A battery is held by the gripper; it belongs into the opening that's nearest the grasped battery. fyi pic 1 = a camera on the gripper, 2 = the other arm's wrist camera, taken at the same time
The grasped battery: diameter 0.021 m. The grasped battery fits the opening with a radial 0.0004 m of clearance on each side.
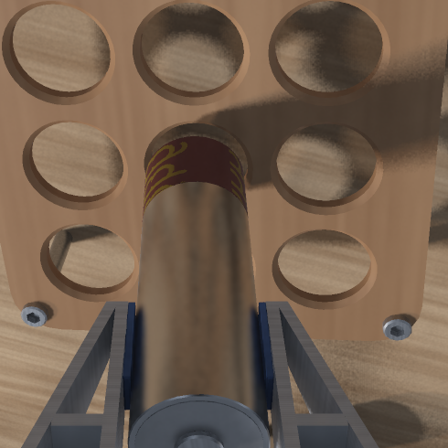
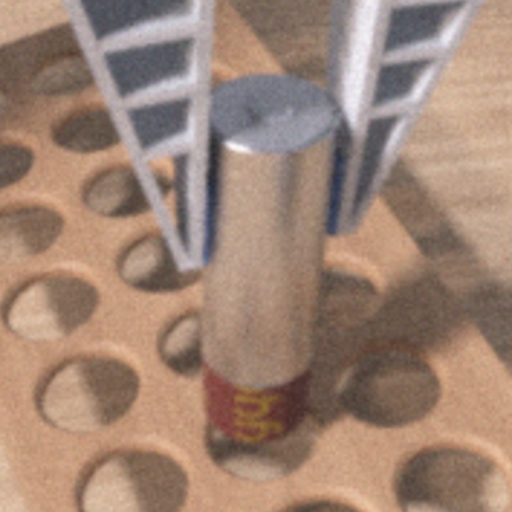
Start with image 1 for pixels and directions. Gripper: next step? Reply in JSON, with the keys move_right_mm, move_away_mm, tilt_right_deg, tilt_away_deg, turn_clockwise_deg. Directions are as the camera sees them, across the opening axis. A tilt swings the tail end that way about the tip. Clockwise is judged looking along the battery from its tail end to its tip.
{"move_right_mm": 0.4, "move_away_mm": 2.3, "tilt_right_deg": -7, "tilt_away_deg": 1, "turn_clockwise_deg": 0}
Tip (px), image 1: [194, 177]
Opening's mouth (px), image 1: [198, 168]
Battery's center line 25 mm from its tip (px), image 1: [195, 251]
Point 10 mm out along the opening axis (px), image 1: [193, 194]
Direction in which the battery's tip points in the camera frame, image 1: [0.00, -0.52, 0.86]
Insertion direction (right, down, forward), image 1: [0.12, -0.51, 0.85]
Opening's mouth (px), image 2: [263, 430]
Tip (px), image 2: [256, 401]
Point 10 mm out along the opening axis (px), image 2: [259, 400]
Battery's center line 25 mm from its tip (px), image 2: [259, 313]
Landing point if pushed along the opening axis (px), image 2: [259, 422]
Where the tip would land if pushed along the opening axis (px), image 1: [197, 159]
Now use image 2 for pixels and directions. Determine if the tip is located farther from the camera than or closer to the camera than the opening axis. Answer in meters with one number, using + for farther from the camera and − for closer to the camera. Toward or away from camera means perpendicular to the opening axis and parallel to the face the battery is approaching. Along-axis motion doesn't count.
+0.0022
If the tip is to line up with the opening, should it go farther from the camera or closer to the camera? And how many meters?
0.0022 m closer
